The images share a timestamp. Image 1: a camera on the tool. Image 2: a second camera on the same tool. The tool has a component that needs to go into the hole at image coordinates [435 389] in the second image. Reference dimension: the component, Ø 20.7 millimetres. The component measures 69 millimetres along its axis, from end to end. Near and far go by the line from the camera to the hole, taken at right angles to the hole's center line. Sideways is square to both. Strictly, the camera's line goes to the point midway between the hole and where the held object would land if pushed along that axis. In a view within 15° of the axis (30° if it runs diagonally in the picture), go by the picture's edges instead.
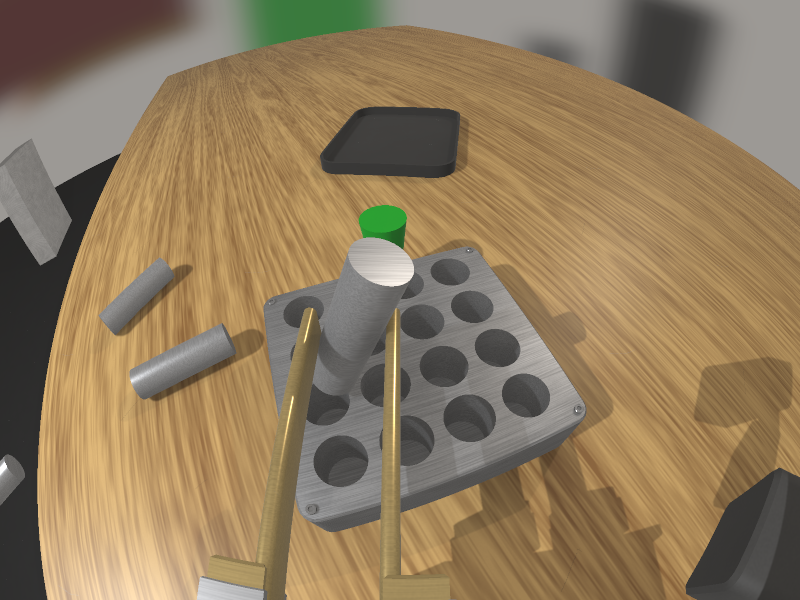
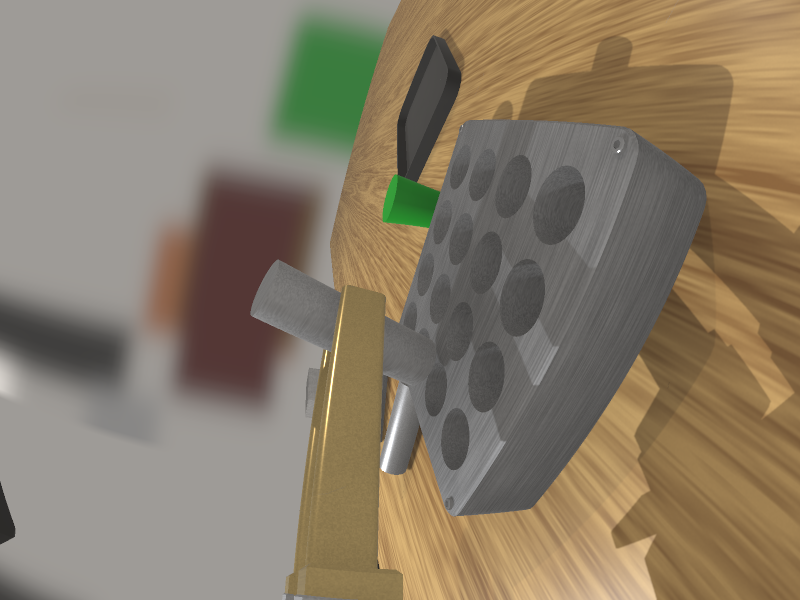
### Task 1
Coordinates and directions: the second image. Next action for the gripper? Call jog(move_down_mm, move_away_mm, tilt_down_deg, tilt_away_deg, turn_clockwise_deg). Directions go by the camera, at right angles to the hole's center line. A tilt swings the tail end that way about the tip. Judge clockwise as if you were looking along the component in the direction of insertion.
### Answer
jog(10.7, -2.0, 13, 18, 0)
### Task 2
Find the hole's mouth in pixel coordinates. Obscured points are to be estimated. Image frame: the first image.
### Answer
(324, 402)
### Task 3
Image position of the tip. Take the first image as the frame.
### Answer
(333, 374)
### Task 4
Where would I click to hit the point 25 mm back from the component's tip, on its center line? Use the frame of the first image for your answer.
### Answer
(346, 342)
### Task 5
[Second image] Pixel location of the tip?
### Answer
(418, 361)
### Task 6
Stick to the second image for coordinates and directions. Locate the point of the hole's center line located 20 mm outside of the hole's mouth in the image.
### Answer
(388, 384)
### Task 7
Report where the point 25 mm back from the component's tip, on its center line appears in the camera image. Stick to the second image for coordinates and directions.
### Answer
(369, 338)
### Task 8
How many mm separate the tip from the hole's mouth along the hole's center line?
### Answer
8.0 mm
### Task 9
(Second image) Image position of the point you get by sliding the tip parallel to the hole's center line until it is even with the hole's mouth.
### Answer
(436, 363)
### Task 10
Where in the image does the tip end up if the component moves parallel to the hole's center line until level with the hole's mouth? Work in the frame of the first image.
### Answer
(337, 383)
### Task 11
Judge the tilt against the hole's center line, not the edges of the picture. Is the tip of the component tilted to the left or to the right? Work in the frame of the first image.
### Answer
The tip is tilted to the left.
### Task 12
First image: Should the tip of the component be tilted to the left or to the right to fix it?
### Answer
The tip should be tilted to the right.
